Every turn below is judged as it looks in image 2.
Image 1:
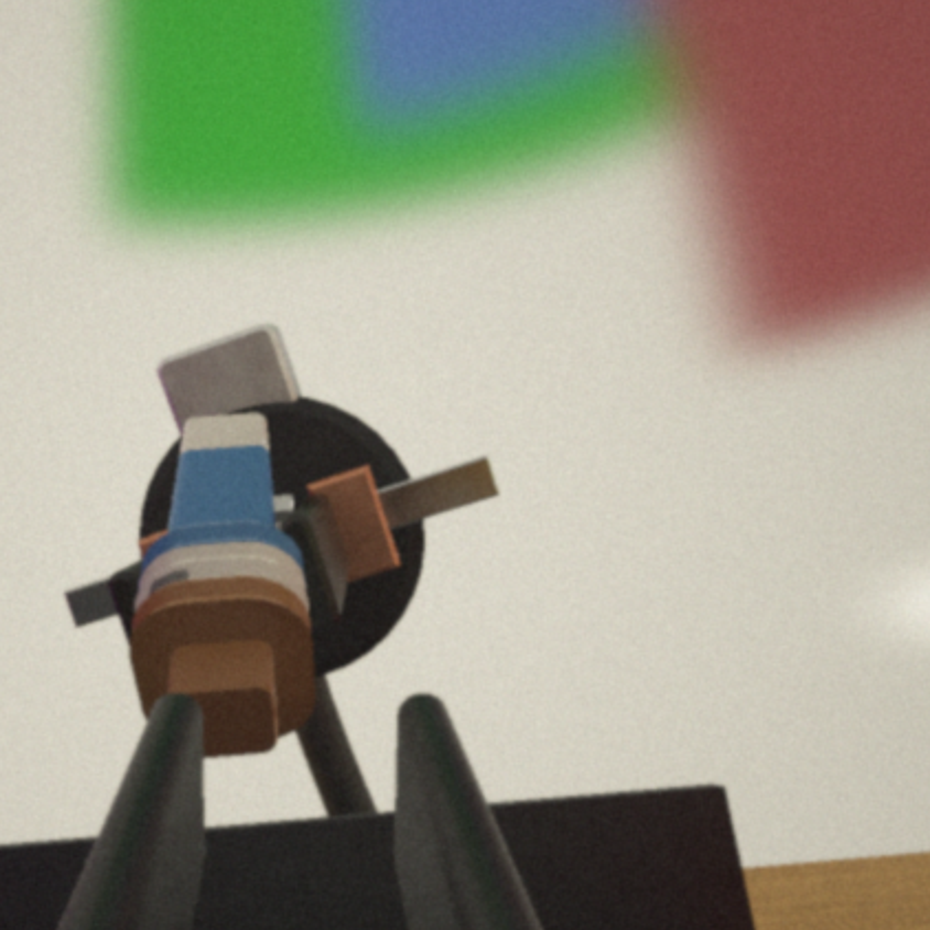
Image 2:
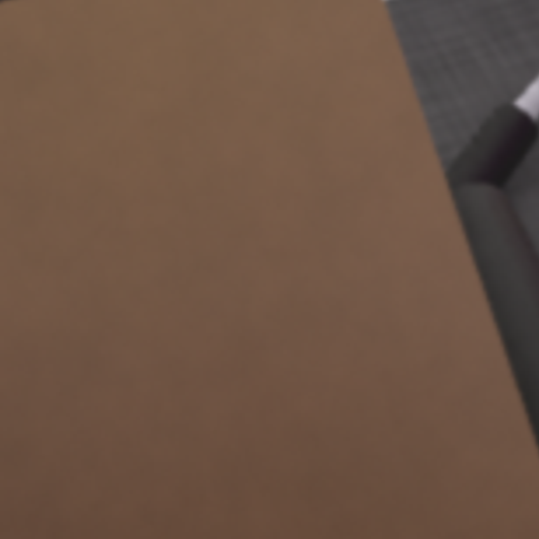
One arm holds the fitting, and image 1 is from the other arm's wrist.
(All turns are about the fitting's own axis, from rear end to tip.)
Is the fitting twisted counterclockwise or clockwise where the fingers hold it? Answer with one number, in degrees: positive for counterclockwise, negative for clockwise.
16

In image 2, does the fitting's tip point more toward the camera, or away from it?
away
